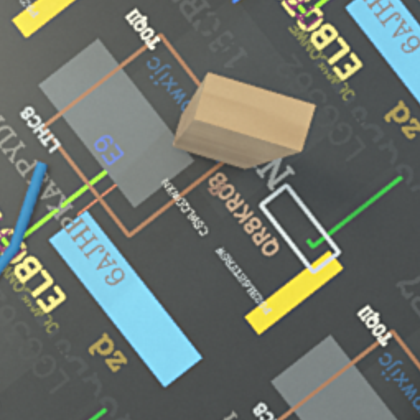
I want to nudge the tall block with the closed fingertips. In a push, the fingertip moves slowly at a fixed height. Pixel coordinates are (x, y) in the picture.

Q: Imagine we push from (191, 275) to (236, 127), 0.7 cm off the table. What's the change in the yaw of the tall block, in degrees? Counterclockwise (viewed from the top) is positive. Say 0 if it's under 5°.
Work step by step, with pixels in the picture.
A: In the picture, it goes mostly up.
The center of mass is at (230, 129). Projected to the push's height, it's at (215, 140).
The push's line passes right of the center of mass.
Pushing up, right of the center of mass, turns it counterclockwise.
Answer: 51
